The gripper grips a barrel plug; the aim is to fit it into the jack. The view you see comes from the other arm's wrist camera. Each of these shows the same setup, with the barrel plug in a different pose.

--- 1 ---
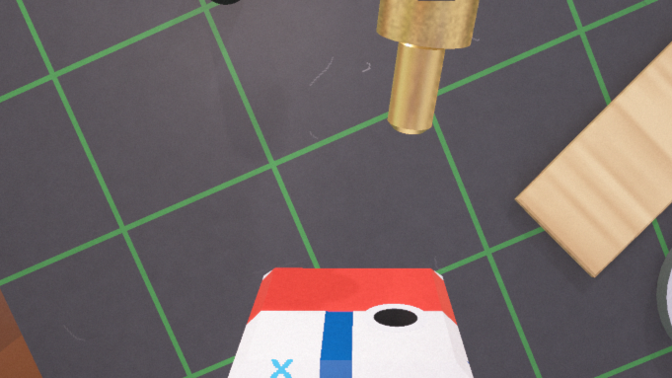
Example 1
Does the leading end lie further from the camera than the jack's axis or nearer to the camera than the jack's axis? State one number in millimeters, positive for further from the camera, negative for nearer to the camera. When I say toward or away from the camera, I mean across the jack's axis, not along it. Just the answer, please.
2.1
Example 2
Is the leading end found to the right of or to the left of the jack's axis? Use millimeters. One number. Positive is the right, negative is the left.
1.0
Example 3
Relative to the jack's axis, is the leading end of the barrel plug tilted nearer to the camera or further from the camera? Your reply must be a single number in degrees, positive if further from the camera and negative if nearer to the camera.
8
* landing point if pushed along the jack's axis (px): (403, 311)
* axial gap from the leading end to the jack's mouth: 24.7 mm

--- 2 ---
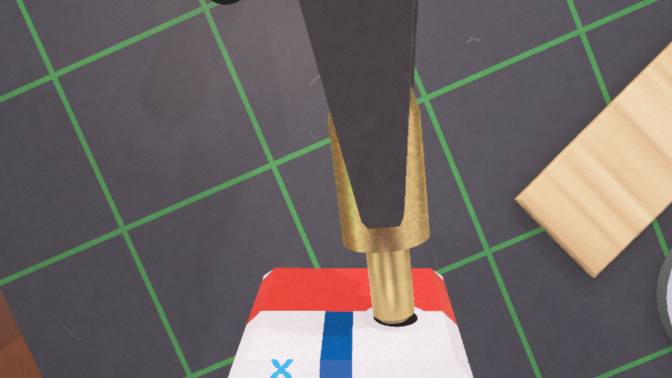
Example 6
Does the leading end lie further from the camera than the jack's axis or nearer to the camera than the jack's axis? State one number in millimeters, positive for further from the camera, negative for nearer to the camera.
-1.6
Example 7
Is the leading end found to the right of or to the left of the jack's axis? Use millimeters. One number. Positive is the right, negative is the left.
-0.1
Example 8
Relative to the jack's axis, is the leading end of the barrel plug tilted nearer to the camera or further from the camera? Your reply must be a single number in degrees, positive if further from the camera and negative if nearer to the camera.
0
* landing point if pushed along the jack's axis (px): (394, 322)
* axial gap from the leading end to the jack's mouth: 0.8 mm

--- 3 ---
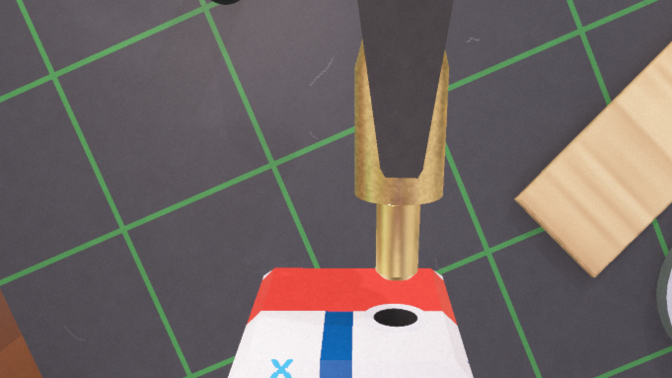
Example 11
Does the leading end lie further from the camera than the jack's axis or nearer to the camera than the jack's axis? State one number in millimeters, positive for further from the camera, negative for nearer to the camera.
0.0
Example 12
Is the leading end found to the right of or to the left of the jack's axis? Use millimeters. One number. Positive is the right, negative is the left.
0.0
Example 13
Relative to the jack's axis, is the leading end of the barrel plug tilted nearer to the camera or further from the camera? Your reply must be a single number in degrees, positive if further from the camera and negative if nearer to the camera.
0
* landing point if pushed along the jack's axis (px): (395, 317)
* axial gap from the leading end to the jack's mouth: 6.1 mm

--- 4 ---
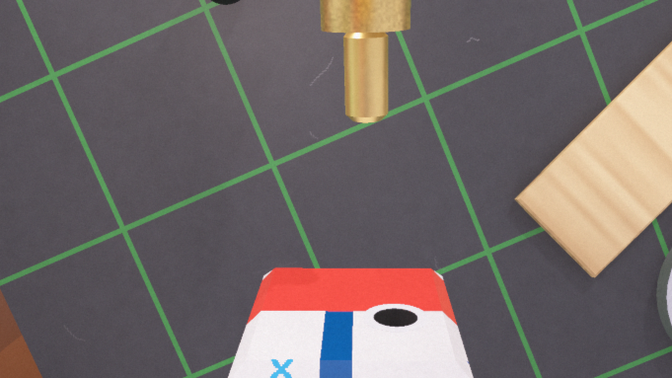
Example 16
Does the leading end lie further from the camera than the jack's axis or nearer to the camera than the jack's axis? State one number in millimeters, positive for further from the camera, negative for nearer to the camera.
6.3
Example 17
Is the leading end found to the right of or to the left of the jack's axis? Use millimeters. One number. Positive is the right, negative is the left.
-4.2
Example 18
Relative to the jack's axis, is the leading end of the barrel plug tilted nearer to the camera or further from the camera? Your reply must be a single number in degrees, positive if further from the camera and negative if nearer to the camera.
2
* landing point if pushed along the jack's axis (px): (365, 298)
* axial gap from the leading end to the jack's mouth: 25.2 mm

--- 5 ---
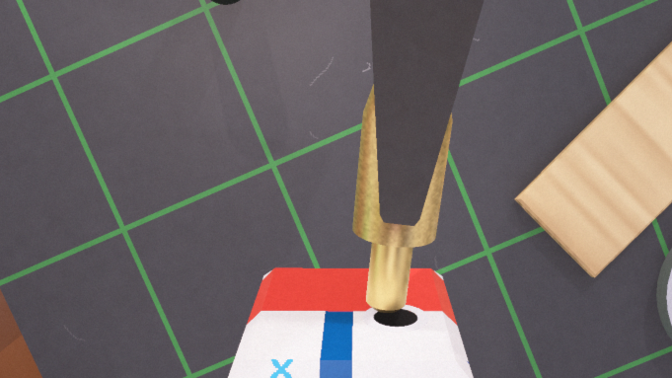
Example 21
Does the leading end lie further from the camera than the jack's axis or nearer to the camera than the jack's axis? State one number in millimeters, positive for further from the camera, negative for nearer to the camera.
2.8
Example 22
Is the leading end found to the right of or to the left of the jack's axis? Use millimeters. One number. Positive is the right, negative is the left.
-1.4
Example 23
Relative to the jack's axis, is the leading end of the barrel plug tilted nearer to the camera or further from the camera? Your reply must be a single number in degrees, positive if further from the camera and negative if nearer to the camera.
2
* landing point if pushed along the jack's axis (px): (385, 308)
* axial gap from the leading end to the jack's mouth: 0.3 mm

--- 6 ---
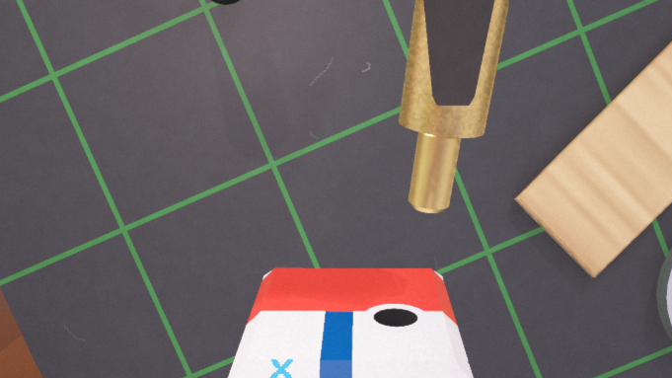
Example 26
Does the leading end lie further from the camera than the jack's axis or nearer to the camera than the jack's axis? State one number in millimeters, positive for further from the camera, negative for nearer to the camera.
5.9
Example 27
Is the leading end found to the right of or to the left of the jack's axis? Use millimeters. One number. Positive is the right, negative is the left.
3.8
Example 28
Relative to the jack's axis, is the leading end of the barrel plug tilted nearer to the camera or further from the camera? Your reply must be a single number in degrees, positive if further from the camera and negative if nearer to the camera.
3
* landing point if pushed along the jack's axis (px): (423, 300)
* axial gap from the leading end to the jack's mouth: 13.6 mm

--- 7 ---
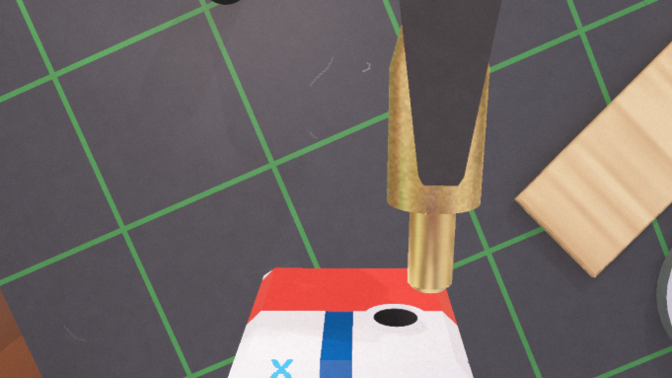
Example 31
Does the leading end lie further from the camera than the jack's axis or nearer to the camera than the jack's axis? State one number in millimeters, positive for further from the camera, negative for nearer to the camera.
-4.5
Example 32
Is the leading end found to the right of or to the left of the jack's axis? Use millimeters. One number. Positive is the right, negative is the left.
4.2
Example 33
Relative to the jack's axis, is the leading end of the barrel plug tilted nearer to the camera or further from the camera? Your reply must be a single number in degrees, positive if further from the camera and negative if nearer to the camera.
0
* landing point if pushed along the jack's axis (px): (427, 333)
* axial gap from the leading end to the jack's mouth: 6.4 mm

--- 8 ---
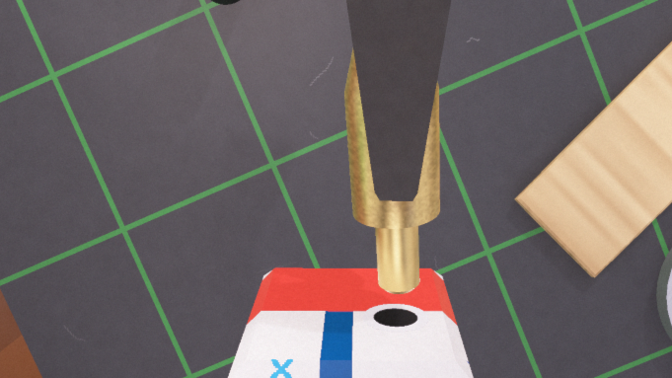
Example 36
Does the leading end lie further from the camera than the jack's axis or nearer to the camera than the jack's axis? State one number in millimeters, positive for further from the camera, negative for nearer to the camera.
1.2
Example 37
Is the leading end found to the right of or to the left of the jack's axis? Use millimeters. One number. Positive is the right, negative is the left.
0.4
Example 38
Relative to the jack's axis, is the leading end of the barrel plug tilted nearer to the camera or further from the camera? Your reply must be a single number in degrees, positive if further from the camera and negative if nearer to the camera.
7
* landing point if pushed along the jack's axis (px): (398, 313)
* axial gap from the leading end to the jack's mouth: 3.9 mm
